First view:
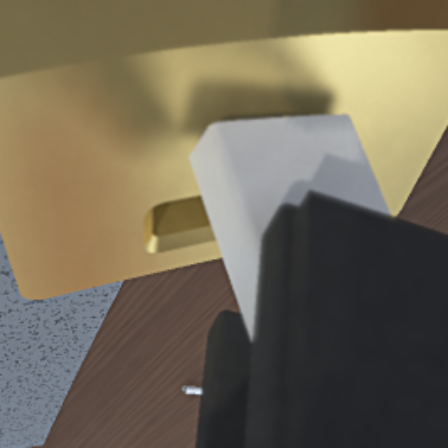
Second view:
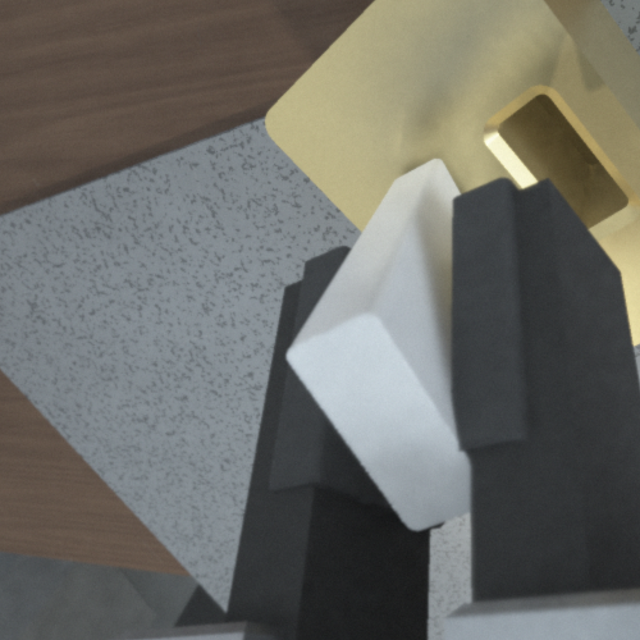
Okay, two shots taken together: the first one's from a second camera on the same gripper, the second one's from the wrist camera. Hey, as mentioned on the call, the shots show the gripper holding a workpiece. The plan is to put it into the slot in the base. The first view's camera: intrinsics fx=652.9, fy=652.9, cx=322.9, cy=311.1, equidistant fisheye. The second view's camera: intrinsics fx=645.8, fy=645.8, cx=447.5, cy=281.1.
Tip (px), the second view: (448, 226)
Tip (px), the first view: (271, 134)
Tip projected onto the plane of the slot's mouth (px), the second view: (451, 220)
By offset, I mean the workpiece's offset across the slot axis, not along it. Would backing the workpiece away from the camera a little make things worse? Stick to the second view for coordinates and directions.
Yes
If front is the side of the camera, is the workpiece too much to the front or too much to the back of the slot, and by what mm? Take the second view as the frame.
Too much to the back, 15.7 mm.
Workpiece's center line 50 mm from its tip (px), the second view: (404, 389)
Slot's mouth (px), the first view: (224, 216)
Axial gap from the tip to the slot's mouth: 2.1 mm
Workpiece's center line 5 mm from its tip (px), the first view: (283, 165)
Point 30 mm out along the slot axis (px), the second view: (537, 276)
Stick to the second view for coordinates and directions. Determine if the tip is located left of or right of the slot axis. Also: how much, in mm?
Left, 14.3 mm
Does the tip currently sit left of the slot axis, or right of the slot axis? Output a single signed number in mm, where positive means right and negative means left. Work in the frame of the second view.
-14.3
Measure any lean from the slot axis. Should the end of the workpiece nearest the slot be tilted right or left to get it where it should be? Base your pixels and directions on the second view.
right
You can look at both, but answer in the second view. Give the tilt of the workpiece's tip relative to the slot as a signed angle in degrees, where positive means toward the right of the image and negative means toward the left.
-5°
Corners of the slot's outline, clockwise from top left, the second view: (491, 133), (542, 94), (632, 208), (579, 239)
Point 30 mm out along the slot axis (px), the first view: (289, 381)
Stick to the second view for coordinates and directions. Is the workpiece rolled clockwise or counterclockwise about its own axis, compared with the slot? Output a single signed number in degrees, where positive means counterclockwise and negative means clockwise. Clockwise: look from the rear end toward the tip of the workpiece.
-12
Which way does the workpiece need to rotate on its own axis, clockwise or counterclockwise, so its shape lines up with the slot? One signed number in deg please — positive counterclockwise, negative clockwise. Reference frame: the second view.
12
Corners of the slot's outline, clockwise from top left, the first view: (155, 211), (295, 184), (284, 220), (154, 247)
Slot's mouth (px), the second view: (562, 171)
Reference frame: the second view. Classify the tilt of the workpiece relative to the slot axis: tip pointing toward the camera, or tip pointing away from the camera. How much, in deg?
Away, 13°
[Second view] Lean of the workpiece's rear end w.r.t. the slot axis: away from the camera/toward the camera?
Toward
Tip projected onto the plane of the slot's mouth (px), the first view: (266, 123)
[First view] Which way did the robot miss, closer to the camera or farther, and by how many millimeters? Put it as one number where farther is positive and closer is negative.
-18.0 mm
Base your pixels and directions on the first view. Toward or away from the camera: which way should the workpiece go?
Away from the camera
